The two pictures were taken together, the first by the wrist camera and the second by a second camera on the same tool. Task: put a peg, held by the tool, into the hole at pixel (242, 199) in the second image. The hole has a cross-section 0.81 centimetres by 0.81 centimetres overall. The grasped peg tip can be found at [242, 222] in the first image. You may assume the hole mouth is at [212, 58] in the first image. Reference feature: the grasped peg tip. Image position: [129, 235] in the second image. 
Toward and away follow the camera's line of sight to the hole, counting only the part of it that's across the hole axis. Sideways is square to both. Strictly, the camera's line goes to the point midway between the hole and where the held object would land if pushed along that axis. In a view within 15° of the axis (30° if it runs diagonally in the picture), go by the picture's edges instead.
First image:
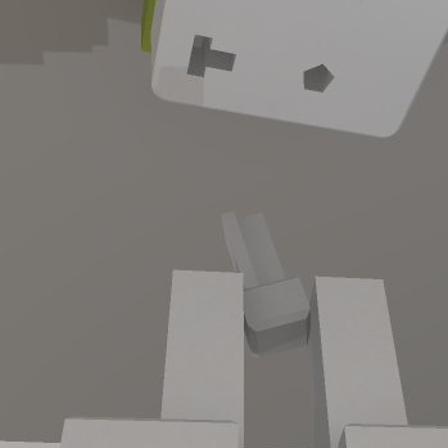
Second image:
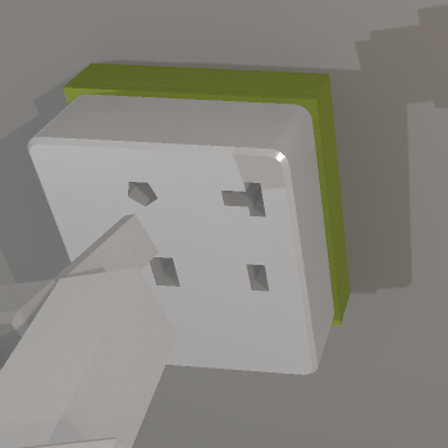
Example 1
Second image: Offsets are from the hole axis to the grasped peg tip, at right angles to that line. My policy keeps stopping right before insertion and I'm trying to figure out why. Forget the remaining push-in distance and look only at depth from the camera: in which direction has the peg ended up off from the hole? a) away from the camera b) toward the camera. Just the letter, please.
b
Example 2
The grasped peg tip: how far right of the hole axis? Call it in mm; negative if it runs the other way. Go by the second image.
-12.6
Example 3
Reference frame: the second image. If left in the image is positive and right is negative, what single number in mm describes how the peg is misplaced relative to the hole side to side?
+12.6 mm
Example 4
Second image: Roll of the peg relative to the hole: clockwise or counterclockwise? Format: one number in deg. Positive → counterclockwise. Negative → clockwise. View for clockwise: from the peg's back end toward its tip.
19
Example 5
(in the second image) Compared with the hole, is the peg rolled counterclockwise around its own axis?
yes
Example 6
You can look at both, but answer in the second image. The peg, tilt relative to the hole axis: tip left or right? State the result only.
right
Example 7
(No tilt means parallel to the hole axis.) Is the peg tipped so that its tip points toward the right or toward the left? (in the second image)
Its tip points toward the right.
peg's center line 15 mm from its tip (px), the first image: [265, 289]
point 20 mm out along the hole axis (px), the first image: [219, 127]
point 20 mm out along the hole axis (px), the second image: [205, 265]
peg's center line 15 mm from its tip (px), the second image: [61, 298]
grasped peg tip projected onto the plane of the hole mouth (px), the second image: [198, 141]
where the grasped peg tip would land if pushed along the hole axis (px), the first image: [230, 121]
